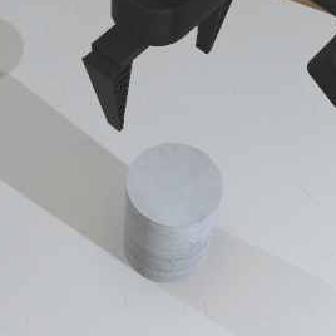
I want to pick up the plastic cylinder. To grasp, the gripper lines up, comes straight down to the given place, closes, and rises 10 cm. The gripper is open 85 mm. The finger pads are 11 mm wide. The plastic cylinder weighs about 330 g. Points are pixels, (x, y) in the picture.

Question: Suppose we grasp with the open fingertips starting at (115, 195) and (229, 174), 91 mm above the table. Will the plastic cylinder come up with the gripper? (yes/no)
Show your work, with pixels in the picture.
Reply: Way in: clear.
The fingers overlap it by 7 mm from their tips.
Width at the pads: 68 mm
Once gripped, the pads press on it head-on.
Weight: about 330 g
Center of mass: (169, 215), 3 mm horizontally from the middle of where it's gripped
The pads can hold that.
Answer: yes
